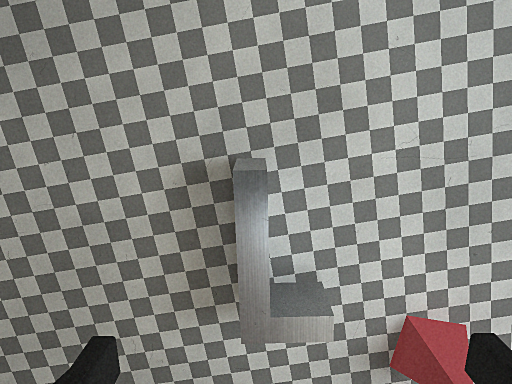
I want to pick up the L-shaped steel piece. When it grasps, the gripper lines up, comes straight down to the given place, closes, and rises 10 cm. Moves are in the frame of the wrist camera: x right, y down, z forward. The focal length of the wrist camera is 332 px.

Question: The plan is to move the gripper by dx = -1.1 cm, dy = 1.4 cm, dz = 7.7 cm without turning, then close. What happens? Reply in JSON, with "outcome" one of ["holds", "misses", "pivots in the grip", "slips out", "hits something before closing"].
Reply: {"outcome": "holds"}

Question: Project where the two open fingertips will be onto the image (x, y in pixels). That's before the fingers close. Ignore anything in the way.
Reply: [157, 309] and [353, 307]

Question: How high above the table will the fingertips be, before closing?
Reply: 1.4 cm

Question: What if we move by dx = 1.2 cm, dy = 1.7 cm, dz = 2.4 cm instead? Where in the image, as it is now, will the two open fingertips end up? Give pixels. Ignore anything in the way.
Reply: [177, 367] and [457, 365]

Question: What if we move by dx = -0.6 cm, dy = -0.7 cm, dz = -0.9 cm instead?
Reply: [83, 344] and [464, 342]
